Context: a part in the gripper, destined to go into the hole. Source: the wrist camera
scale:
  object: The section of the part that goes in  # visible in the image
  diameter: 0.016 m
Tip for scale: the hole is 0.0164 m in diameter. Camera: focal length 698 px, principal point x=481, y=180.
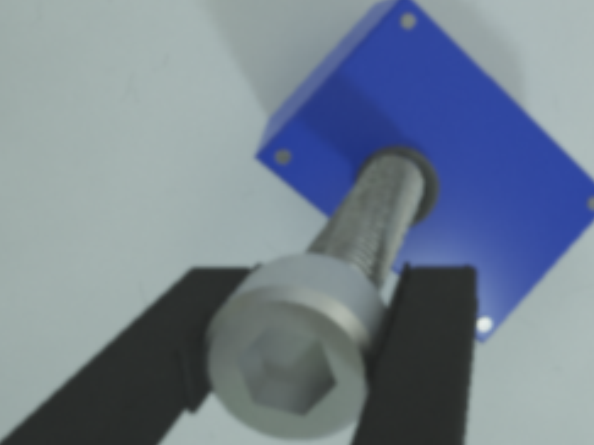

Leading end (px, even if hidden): x=394, y=183
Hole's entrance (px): x=398, y=189
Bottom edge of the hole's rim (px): x=399, y=218
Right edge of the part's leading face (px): x=421, y=184
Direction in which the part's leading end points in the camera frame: [0.04, -0.28, 0.96]
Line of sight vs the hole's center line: 15 degrees
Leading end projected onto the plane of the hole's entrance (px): x=390, y=177
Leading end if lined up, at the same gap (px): x=402, y=196
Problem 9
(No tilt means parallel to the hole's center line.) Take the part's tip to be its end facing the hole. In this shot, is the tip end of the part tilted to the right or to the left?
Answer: It's tilted to the right.
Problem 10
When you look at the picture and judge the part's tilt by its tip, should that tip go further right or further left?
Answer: The tip should go further left.
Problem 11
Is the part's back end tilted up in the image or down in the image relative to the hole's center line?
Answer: Down
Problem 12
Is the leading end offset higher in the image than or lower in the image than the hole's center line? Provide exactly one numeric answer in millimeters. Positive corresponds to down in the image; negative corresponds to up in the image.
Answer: -3.6
